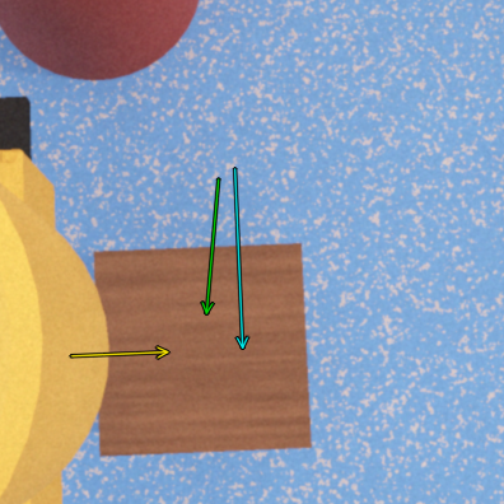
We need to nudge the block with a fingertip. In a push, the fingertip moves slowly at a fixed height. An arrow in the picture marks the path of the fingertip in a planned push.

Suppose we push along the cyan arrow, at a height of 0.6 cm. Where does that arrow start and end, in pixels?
From [234, 168] to [242, 347]

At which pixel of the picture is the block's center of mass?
[203, 349]

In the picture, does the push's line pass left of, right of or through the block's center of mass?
Right of it

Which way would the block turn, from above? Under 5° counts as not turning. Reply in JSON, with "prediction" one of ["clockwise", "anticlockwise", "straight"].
{"prediction": "clockwise"}
